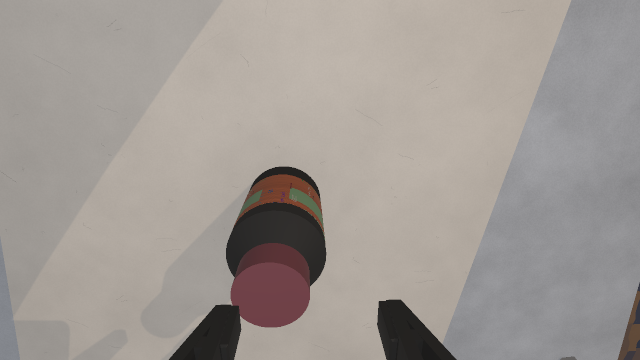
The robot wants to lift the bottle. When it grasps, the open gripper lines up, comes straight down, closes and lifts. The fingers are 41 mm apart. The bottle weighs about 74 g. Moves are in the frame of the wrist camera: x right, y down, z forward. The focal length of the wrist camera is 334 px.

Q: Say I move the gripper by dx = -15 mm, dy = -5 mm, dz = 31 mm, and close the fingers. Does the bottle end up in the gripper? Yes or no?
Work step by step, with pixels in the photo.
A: Open fingertips: (220, 271) and (325, 268)
Their height above the table: 72 mm
Way in: clear.
The fingers overlap it by 14 mm from their tips.
Width at the pads: 27 mm
Once gripped, the pads press on it head-on.
Weight: about 74 g
Center of mass: (280, 230), 1 mm horizontally from the middle of where it's gripped
The pads can hold that.
Answer: Yes
